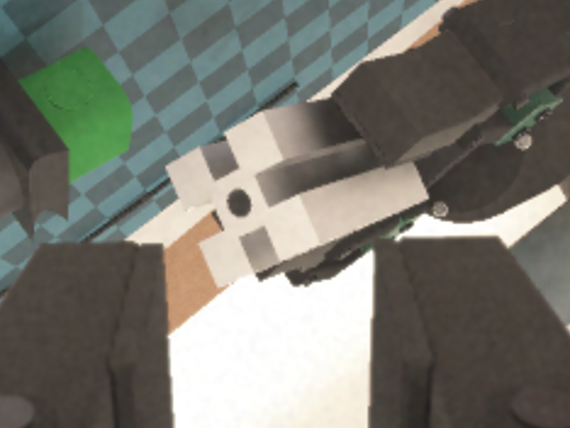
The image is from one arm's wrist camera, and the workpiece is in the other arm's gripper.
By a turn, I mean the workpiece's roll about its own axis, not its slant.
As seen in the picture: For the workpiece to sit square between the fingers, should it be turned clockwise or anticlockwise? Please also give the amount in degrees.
Anticlockwise, 15°

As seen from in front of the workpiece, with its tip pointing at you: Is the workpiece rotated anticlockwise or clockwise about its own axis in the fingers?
Clockwise
